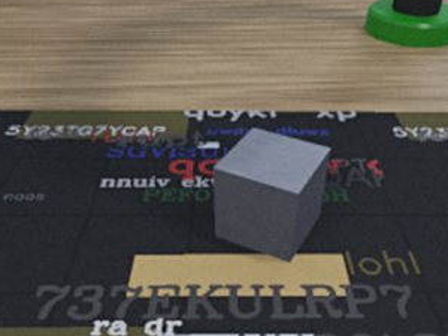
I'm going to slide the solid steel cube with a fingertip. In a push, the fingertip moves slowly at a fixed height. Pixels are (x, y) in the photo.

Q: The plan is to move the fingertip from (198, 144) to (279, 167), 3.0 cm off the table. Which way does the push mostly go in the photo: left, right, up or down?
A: right

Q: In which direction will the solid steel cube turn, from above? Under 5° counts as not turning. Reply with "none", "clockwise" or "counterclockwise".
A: clockwise
